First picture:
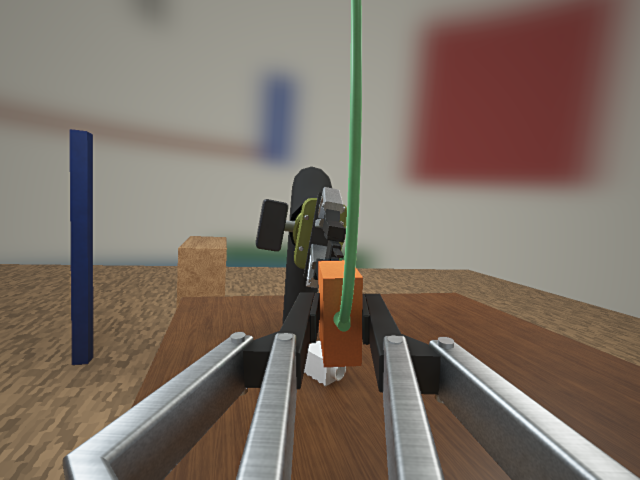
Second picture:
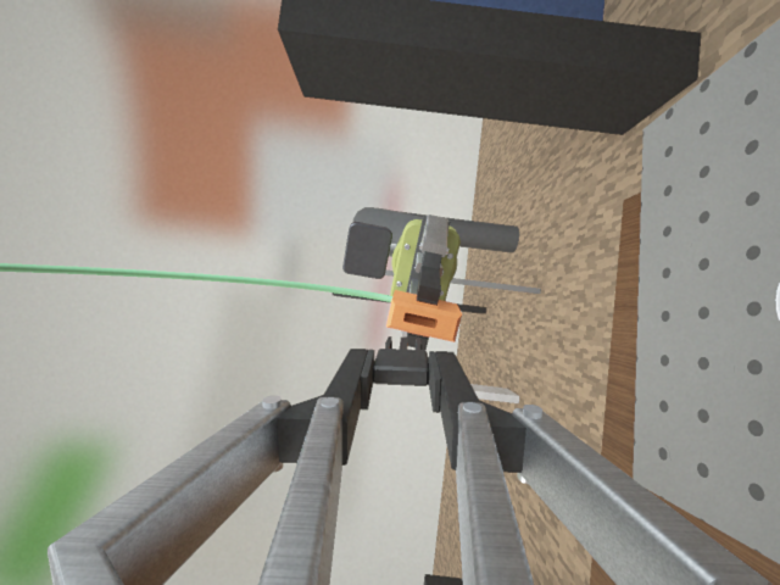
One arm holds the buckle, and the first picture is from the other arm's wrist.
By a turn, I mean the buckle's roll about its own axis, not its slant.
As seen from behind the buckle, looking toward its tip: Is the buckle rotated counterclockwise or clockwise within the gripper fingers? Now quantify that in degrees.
0°
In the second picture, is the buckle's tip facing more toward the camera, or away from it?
Away
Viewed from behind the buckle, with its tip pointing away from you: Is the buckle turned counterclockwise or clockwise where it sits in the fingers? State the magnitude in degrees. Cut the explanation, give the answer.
0°
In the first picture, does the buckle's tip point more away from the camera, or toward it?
Toward
